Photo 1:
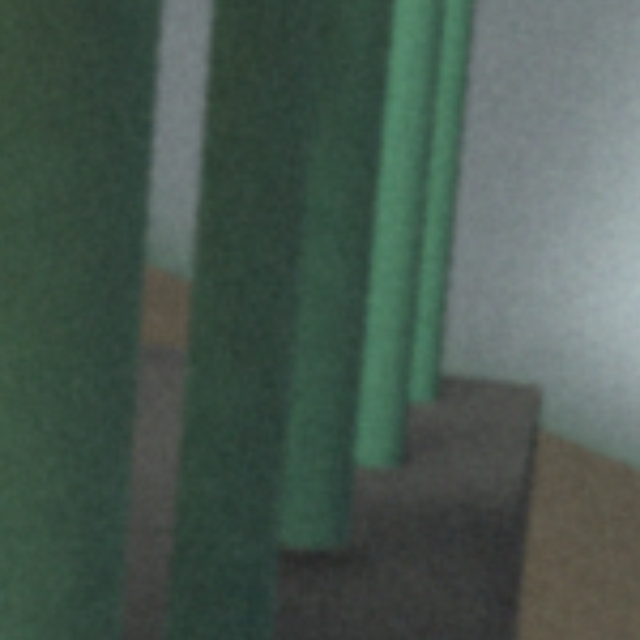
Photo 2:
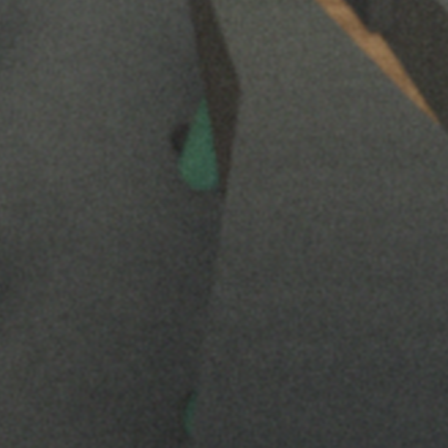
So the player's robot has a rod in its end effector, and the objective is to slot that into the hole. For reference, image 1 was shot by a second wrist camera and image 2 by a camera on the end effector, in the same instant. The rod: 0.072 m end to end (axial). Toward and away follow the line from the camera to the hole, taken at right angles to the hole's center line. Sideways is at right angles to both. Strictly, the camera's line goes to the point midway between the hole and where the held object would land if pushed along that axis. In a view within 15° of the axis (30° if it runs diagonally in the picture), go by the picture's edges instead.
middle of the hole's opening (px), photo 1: (312,551)
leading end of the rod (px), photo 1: (307,537)
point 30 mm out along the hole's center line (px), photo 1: (352,84)
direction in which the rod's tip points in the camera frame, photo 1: [-0.09, 0.98, 0.16]
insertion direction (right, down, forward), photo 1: [-0.09, 0.98, 0.16]
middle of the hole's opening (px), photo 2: (193,141)
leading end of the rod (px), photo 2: (199,168)
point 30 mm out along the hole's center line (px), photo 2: (239,14)
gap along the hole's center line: 2 mm
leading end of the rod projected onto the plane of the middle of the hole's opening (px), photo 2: (196,176)
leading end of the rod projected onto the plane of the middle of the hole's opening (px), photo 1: (305,569)
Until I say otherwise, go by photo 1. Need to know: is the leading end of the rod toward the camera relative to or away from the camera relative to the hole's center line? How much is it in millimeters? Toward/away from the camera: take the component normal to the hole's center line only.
toward, 5 mm
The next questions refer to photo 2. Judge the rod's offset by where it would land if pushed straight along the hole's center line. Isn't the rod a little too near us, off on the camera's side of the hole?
Yes
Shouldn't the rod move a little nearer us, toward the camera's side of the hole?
No
